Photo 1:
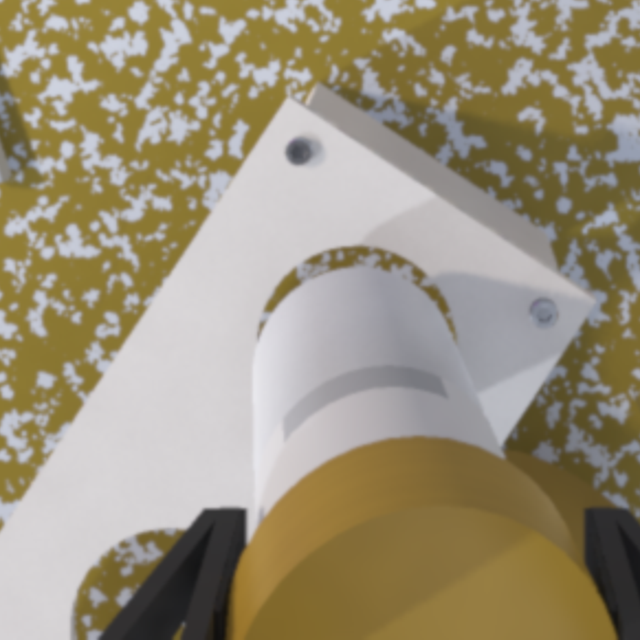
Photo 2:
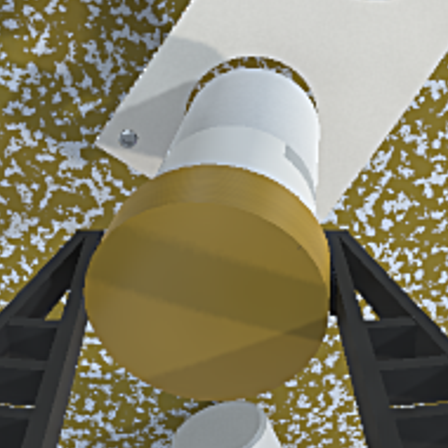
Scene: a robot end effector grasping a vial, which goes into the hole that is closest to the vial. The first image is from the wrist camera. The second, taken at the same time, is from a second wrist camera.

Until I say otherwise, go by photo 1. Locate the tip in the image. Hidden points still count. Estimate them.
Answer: (354, 365)
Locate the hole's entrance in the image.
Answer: (356, 345)
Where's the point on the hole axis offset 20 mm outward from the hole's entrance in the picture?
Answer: (349, 407)
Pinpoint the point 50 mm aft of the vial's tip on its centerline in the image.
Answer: (398, 569)
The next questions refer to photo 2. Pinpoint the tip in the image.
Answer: (252, 128)
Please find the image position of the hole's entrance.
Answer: (251, 118)
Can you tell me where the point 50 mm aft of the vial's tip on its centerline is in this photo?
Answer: (223, 240)
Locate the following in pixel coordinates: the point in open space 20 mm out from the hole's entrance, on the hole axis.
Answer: (255, 153)
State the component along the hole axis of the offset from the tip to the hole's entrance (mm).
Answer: 7 mm
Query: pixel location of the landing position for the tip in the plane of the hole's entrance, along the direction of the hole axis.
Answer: (251, 118)
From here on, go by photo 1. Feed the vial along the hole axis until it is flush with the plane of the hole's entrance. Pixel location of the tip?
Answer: (356, 346)
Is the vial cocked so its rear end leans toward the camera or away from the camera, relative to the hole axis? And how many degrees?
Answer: toward, 1.2°
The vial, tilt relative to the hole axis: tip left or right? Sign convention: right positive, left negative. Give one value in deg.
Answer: -7.6
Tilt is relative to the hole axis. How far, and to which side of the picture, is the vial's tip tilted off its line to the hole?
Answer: 7.6° to the left
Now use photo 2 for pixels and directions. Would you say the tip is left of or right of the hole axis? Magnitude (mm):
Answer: 0 mm
